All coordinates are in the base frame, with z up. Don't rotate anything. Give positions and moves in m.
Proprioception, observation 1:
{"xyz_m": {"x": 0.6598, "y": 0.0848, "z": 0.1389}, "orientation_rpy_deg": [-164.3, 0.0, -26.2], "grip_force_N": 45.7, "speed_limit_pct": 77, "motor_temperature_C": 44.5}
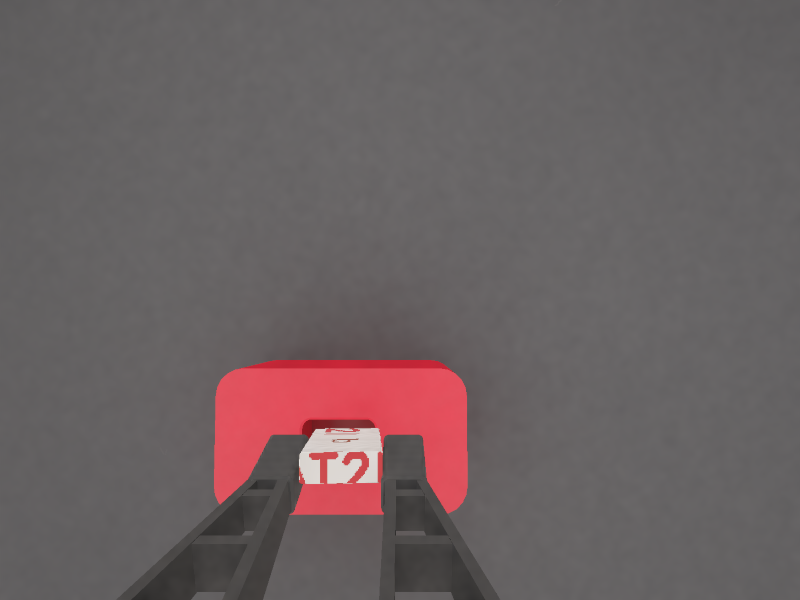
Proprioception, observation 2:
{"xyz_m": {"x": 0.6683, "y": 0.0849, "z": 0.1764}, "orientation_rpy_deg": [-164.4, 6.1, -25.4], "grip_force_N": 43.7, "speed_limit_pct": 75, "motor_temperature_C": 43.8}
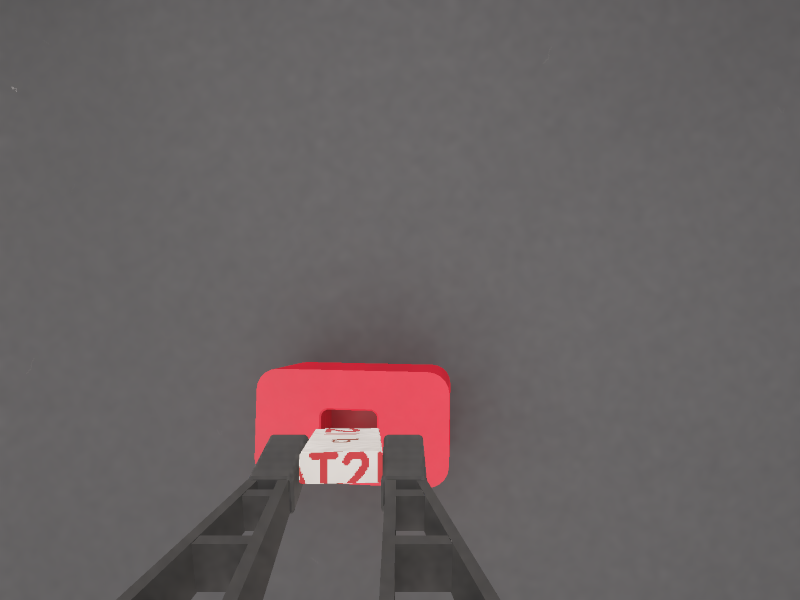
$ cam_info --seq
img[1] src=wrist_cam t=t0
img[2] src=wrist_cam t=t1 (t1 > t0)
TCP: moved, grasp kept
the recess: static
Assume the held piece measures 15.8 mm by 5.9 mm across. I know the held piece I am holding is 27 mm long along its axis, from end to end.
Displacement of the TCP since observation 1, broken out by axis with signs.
{"x": 0.0085, "y": 0.0001, "z": 0.0375}
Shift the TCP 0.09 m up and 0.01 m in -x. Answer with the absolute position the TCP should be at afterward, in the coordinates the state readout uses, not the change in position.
{"x": 0.6583, "y": 0.0849, "z": 0.2664}
